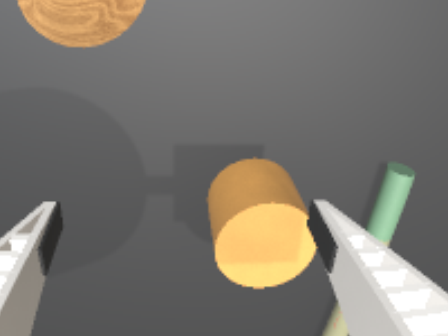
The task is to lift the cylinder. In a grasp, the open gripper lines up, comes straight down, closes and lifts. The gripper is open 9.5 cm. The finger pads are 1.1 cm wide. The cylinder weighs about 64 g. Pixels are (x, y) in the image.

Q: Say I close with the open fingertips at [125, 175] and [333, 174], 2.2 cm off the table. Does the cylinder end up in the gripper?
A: No.
